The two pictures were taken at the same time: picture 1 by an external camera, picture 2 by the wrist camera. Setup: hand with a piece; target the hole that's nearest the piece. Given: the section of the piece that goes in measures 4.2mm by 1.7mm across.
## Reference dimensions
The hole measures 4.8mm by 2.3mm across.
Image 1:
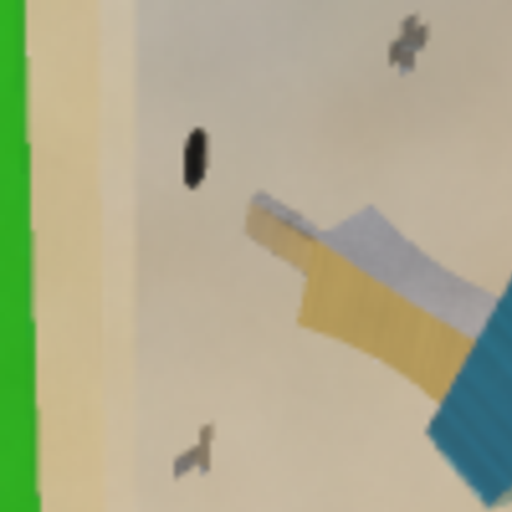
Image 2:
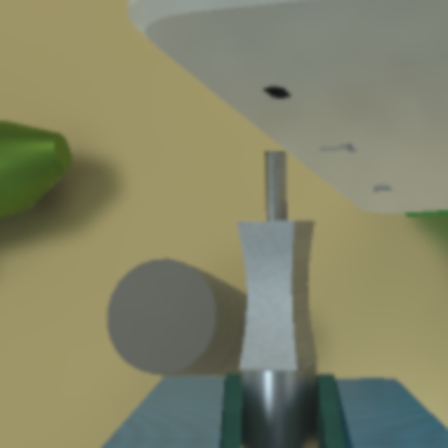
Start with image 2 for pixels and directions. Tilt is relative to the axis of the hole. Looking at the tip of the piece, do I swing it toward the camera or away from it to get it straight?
Away

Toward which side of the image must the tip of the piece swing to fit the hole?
Right

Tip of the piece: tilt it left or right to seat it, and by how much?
Right by 2°

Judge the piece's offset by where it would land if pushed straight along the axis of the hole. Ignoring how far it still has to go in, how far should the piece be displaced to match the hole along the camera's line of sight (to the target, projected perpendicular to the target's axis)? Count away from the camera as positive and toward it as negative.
-2.3 mm

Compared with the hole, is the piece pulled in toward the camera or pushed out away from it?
Pushed out

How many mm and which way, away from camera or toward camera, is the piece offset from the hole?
2.3 mm away from the camera.
